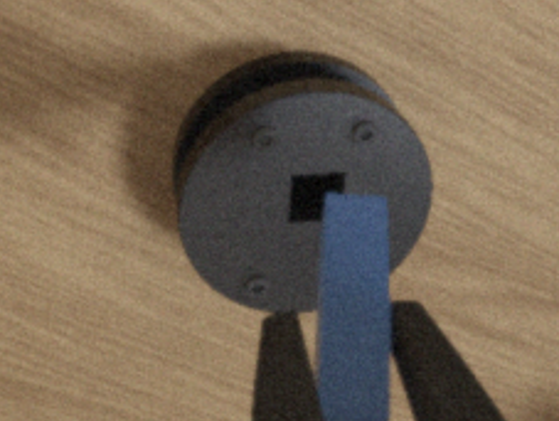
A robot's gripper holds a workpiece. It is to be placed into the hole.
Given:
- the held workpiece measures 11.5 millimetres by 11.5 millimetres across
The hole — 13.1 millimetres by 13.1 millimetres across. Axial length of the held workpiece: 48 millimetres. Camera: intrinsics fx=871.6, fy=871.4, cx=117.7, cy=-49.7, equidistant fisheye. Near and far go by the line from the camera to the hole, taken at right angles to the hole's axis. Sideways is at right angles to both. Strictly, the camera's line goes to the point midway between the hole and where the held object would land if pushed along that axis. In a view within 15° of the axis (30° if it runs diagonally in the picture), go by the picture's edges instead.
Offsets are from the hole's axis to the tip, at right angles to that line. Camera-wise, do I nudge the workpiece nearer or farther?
farther
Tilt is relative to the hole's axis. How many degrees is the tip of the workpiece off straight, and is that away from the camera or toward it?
12°, toward the camera
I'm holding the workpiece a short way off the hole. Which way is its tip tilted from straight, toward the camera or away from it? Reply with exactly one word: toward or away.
toward
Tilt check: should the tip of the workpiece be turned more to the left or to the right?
left
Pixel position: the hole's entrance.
x=316, y=197
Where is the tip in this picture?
x=353, y=212
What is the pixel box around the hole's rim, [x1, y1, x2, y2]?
[287, 171, 345, 223]
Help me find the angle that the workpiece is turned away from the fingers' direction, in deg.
17
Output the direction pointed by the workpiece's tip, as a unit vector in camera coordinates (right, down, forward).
[0.19, -0.53, 0.83]
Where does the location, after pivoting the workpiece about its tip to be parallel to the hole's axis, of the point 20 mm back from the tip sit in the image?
x=380, y=269
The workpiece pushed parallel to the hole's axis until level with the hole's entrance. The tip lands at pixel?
x=316, y=137
